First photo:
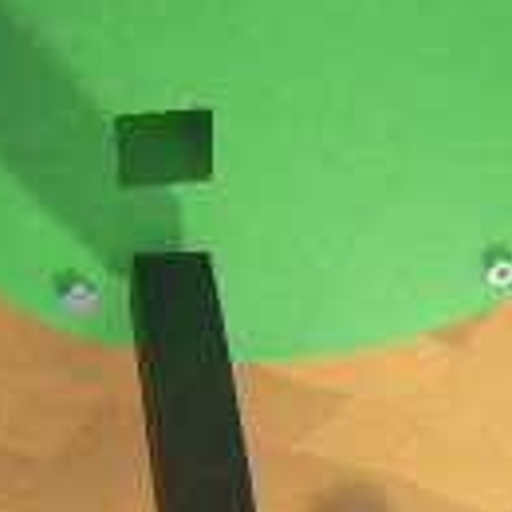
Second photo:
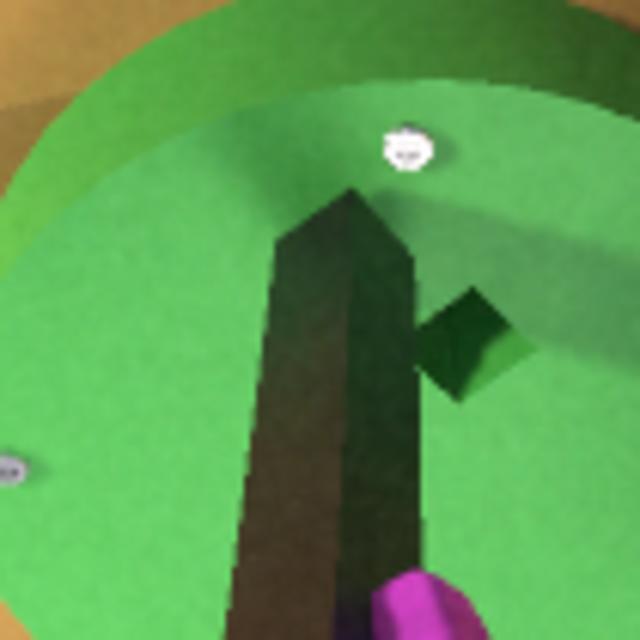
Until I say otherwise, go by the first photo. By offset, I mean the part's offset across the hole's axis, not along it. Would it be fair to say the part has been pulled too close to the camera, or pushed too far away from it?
pushed

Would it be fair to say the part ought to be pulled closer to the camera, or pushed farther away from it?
pulled

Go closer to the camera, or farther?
Closer.

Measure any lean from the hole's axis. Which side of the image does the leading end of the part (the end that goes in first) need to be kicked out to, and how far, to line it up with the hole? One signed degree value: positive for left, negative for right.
3°

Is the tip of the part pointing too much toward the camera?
Yes

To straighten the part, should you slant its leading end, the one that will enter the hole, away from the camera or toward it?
away
